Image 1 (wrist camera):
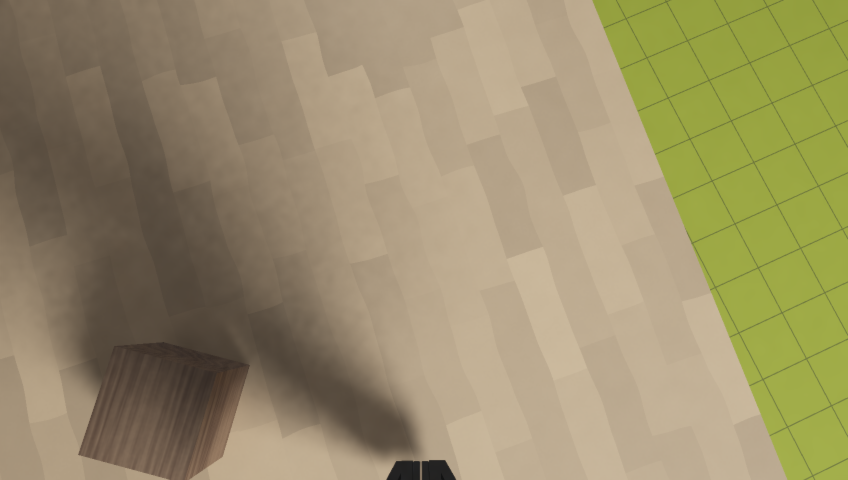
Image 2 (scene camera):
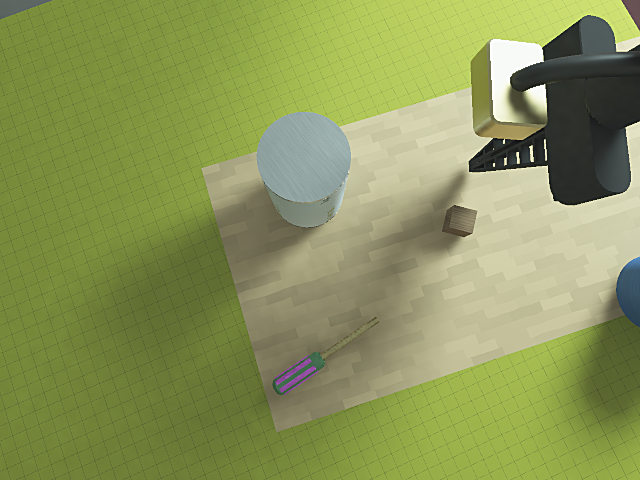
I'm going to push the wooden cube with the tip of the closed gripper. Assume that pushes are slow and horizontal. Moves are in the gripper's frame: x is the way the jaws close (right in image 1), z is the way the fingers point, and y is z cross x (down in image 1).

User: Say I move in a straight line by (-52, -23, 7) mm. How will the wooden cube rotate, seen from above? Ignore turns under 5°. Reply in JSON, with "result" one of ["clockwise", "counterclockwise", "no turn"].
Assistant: {"result": "counterclockwise"}
